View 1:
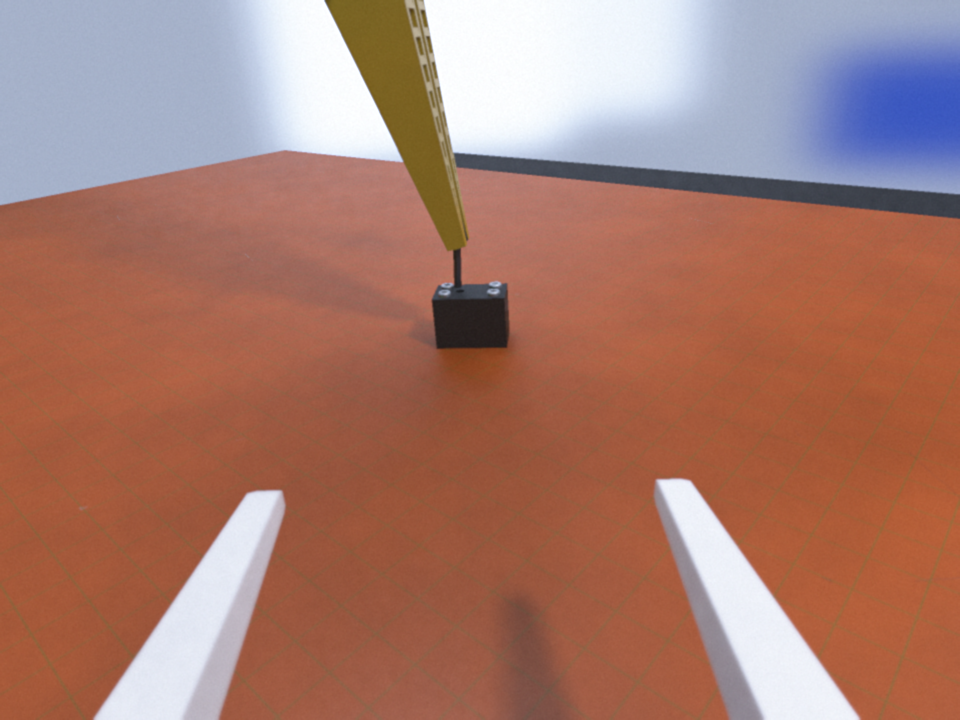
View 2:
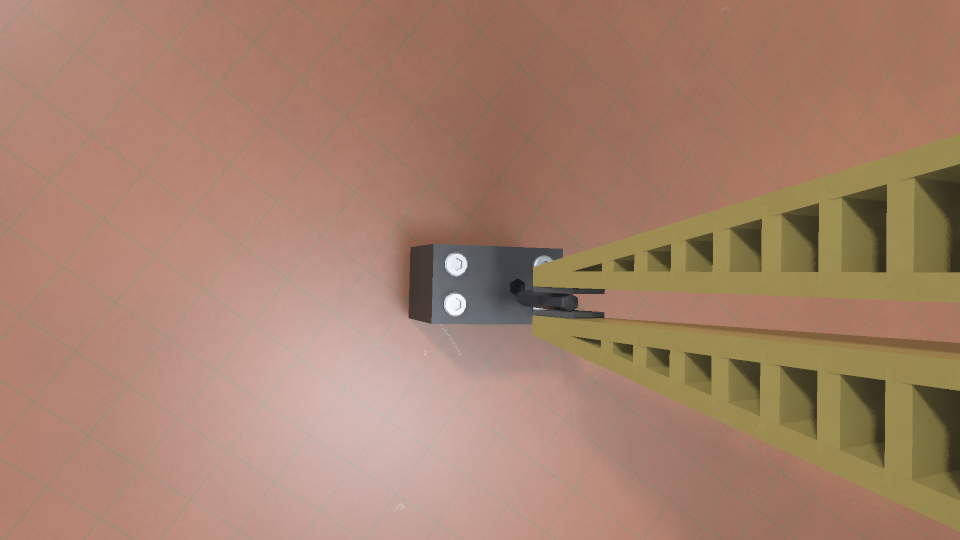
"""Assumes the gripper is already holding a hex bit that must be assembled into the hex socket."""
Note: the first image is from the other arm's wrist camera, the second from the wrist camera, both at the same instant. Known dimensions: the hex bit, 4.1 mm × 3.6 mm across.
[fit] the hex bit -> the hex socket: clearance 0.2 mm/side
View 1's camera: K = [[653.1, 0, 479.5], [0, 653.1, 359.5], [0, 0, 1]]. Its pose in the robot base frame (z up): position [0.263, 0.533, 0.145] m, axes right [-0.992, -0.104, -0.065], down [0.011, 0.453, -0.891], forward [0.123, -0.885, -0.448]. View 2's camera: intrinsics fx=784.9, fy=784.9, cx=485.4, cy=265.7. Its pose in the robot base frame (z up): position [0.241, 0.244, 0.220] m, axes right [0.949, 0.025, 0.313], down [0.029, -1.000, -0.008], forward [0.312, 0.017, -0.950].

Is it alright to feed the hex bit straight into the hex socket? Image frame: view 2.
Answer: Not yet. Tilt the hex bit's rear end 3.3° farther from the camera, pivoting on its leading end. Shift the hex bit 3 mm up in the image and 1 mm closer to the camera. Then push it straight in.
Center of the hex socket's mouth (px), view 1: [460, 291]
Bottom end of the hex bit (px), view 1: [457, 286]
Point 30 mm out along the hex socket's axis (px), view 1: [454, 229]
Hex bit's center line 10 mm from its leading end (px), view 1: [457, 267]
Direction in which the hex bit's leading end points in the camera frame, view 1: [0.01, 0.89, 0.45]
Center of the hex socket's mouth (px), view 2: [517, 287]
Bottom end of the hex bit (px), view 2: [523, 297]
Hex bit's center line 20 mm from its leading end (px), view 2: [550, 300]
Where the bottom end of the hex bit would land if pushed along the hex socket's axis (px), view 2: [522, 297]
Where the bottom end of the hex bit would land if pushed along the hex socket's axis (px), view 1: [458, 289]
